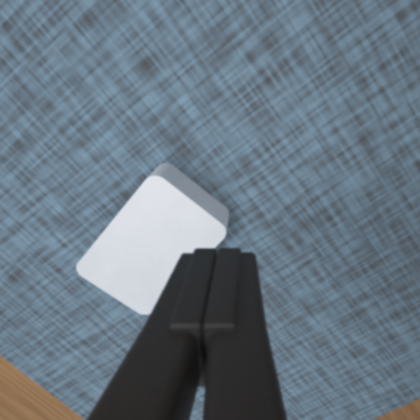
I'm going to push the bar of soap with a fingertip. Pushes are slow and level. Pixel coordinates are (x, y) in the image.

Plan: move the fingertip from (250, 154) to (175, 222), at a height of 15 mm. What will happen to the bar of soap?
It slides along with almost no turn.
